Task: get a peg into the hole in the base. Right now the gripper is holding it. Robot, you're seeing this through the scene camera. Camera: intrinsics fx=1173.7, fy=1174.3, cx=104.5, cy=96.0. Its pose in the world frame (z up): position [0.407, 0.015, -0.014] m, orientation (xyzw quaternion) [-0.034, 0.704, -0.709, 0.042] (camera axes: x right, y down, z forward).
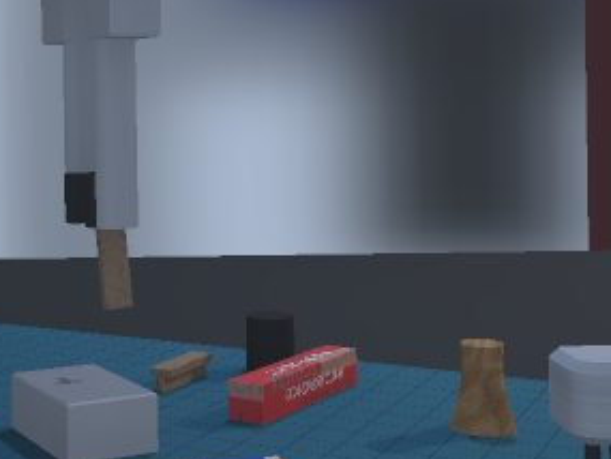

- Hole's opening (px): [64, 380]
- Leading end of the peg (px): [113, 308]
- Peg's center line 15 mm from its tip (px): [109, 264]
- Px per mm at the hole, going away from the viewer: 0.6
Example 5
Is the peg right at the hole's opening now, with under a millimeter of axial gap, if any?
No
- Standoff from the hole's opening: 30 mm
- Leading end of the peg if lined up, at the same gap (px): [63, 297]
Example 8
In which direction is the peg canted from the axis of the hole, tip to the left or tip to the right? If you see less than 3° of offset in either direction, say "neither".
Right
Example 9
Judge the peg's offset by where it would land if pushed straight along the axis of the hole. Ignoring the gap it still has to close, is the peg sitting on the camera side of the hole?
Yes
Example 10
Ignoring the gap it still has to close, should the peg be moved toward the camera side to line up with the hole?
No
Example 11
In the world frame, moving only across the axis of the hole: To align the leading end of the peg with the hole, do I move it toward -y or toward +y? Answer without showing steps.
-y
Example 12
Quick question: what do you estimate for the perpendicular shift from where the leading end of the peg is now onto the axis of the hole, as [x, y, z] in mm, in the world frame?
[20.6, -20.6, 0.0]
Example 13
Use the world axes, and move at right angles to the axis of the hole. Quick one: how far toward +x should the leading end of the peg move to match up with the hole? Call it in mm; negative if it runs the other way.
21
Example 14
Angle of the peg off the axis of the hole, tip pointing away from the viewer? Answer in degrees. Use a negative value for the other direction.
-5
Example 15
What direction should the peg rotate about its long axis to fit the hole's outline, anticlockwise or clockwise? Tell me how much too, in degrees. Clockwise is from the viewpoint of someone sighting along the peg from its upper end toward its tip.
Can't tell exactly from this view: somewhere between 27° clockwise and 9° anticlockwise. I'd look again from closer, or from another side.
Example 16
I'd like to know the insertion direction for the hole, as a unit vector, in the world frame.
[0.00, 0.00, -1.00]
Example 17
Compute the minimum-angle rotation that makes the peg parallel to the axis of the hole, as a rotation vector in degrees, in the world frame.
[-4, -5, 0]
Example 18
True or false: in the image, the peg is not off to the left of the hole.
True
